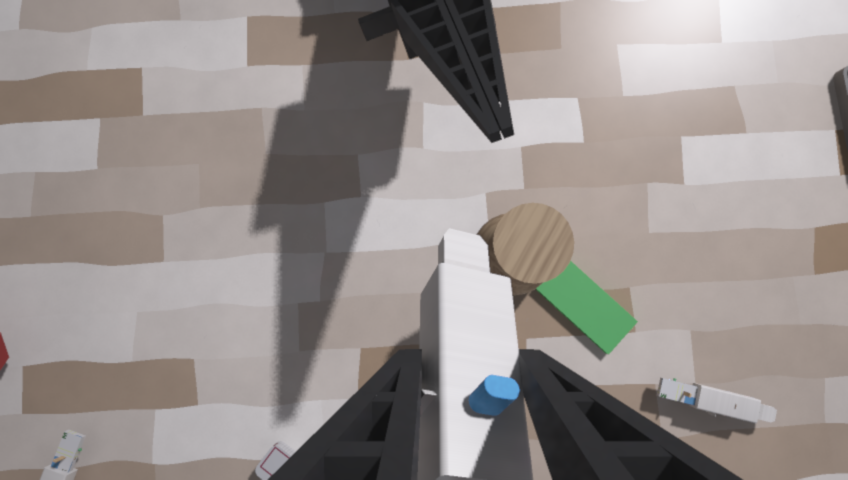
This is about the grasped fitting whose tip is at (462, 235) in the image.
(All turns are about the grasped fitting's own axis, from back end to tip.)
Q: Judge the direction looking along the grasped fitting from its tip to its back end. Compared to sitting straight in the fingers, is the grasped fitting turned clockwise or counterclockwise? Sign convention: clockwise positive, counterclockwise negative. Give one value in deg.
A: -20
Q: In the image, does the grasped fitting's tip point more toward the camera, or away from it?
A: Away
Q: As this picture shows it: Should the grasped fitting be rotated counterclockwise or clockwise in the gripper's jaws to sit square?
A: Counterclockwise
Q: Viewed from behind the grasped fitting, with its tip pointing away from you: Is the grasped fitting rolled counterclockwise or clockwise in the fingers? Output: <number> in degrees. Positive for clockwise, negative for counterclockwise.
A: 20
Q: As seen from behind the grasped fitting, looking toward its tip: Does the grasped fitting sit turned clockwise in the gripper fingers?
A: Yes
